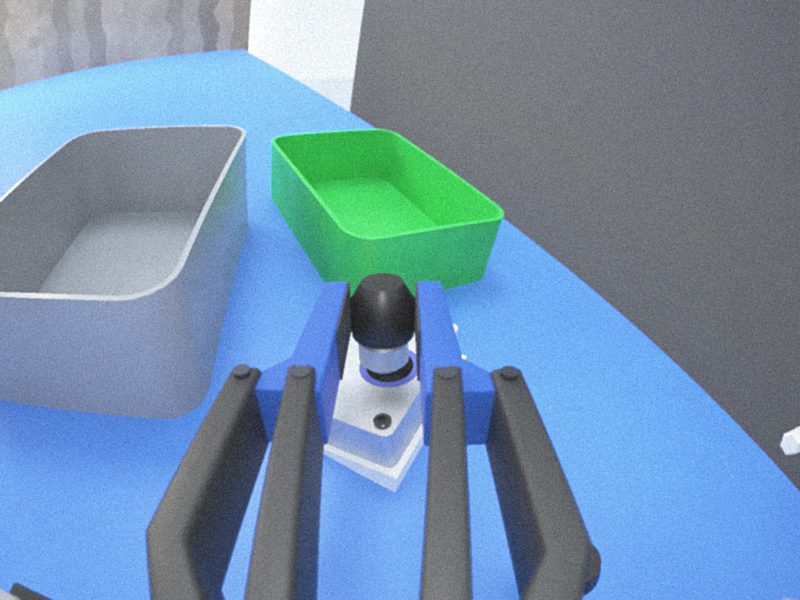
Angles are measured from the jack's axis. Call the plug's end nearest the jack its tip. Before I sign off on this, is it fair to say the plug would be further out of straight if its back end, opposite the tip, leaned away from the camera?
Yes
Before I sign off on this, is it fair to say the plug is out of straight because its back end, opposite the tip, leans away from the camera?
Yes
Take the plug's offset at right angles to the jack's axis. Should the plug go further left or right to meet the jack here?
right
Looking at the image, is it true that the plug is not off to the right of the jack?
Yes
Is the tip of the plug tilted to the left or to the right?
The tip is tilted to the left.
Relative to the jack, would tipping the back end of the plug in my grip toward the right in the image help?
No
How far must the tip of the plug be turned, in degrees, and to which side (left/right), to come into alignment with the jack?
4.0 degrees, right
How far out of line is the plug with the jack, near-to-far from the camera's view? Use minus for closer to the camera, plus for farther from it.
-7.2 mm
